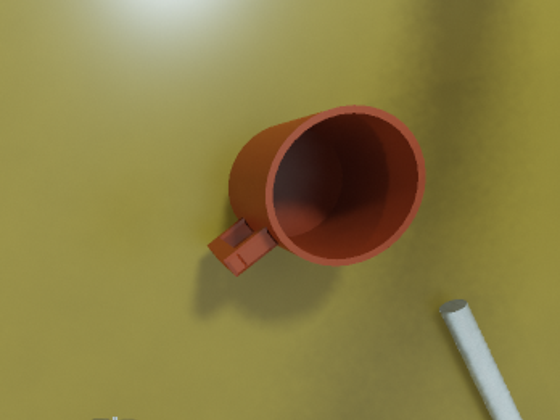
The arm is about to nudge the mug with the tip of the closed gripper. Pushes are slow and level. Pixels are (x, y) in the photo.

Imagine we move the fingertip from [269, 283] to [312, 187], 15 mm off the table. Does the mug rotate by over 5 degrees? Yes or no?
Yes
